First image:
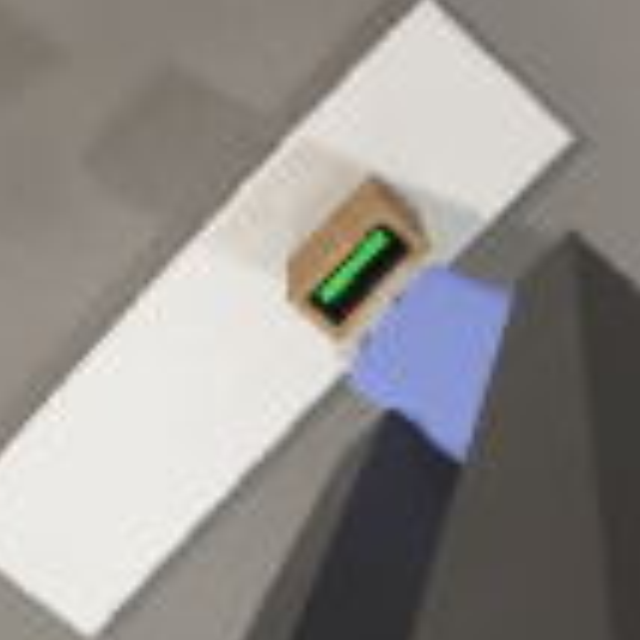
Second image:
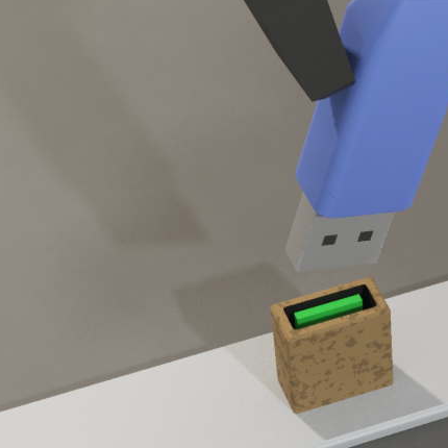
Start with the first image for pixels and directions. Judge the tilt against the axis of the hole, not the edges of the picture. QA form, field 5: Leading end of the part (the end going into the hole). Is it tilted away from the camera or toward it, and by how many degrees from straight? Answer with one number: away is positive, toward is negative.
5°
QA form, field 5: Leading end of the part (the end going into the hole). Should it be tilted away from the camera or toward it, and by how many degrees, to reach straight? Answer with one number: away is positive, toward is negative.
-5°
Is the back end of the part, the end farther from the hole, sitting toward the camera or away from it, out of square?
Toward the camera
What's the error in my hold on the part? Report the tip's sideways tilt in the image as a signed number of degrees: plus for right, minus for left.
-16°
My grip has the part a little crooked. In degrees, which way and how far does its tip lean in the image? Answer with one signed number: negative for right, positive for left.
16°
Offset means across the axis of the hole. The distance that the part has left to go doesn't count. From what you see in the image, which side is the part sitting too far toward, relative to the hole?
The right
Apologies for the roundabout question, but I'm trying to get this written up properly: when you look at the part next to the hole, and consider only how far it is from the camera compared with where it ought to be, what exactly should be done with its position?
Move it closer to the camera
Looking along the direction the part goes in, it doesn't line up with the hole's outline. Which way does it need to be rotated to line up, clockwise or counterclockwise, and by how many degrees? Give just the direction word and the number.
clockwise 3
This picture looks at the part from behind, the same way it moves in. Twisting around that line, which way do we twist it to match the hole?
Clockwise.
